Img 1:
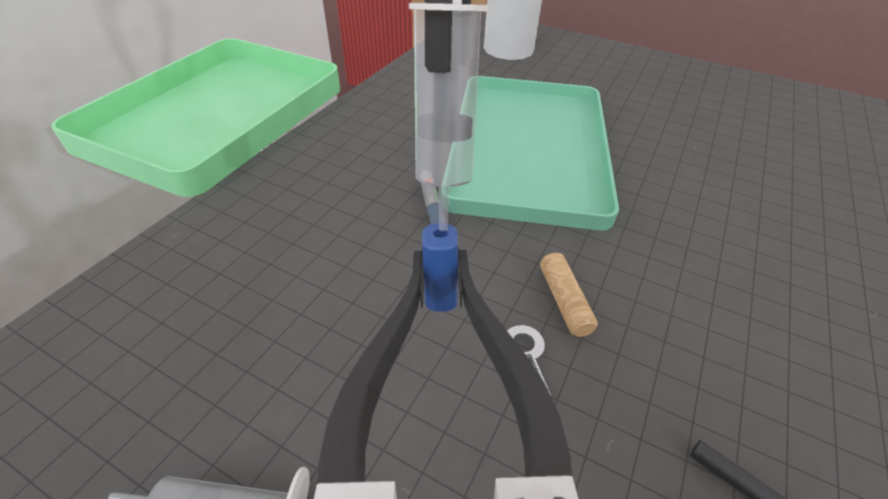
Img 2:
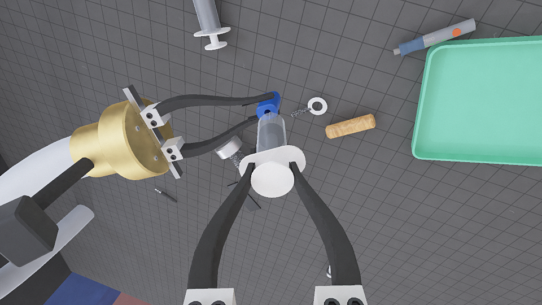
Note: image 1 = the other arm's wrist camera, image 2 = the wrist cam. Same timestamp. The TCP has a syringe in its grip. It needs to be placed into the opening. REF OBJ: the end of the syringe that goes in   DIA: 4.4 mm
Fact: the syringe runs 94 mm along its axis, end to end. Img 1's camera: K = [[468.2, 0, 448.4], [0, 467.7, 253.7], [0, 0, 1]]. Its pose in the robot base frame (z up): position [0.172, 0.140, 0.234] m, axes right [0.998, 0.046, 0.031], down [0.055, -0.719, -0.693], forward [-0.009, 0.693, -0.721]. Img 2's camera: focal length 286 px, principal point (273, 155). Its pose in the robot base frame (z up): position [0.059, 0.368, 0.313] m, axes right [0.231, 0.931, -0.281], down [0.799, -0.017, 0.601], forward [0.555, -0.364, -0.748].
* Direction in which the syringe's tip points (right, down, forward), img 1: [-0.02, 0.88, 0.47]
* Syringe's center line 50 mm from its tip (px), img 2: (271, 143)
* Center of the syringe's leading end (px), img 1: (443, 228)
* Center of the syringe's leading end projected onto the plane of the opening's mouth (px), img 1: (443, 229)
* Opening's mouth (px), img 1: (440, 233)
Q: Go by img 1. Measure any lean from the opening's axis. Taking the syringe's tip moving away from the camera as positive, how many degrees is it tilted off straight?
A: -7°
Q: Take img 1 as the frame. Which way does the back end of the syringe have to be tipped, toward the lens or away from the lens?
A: Toward the lens
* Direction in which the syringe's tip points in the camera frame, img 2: [-0.02, -0.55, 0.83]
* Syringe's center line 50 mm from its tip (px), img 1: (445, 98)
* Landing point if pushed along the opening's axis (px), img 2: (271, 113)
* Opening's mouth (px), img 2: (267, 112)
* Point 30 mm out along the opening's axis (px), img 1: (439, 162)
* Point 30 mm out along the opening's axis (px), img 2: (263, 129)
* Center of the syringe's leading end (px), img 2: (271, 113)
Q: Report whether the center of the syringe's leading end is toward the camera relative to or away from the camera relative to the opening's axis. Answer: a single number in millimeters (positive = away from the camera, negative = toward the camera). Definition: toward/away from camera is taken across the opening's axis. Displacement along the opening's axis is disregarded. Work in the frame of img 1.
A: 3
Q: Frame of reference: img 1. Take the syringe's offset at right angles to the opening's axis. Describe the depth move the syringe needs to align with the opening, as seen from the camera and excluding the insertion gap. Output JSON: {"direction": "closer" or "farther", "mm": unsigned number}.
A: {"direction": "closer", "mm": 3}
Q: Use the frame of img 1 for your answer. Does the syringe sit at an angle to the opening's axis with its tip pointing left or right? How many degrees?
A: Left, 2°
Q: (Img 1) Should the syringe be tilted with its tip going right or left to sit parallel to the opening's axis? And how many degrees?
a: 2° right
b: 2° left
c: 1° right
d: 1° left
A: a
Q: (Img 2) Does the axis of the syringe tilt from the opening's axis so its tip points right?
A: No
